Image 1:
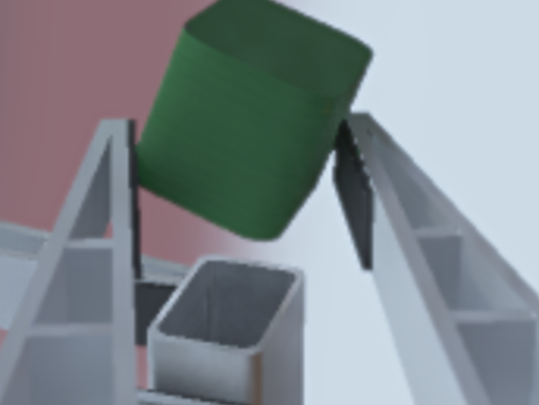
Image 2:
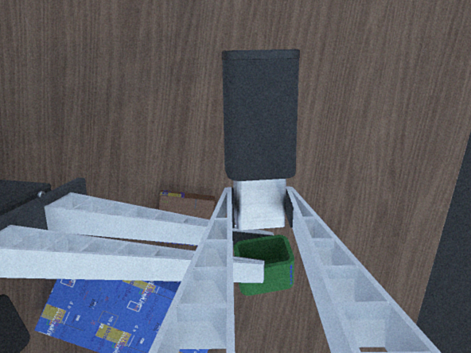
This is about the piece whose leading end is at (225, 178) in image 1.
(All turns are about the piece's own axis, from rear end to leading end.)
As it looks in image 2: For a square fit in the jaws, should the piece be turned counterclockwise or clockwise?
clockwise
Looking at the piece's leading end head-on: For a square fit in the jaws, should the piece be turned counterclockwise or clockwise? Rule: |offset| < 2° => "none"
clockwise
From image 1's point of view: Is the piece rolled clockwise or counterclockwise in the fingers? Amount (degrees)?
21.6° clockwise
